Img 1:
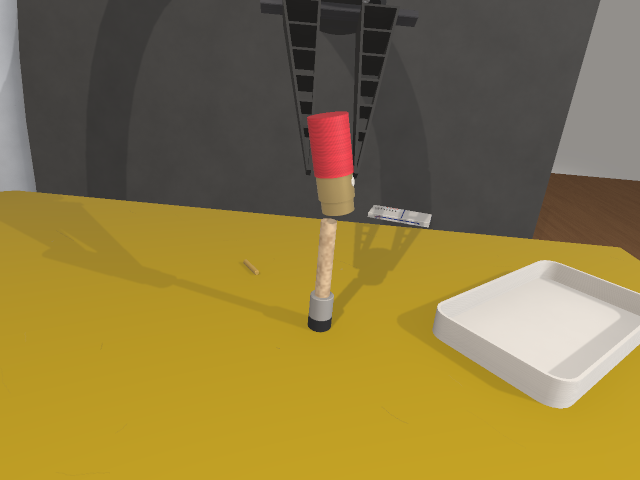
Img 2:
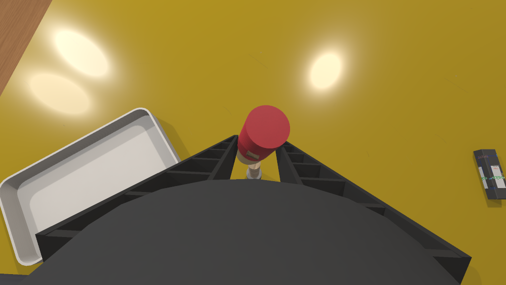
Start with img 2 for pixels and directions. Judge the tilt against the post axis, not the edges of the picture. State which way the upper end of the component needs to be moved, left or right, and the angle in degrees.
Left, 12 degrees
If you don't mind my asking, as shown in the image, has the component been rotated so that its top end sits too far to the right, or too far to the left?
Its top end sits 12° too far to the right.
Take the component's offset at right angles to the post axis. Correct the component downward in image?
Yes
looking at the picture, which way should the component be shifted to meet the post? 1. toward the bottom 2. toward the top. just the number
1
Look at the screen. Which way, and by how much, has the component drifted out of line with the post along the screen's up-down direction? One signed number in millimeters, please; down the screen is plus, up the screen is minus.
-7 mm
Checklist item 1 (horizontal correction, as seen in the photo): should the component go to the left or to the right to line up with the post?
Right
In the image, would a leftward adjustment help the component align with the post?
No
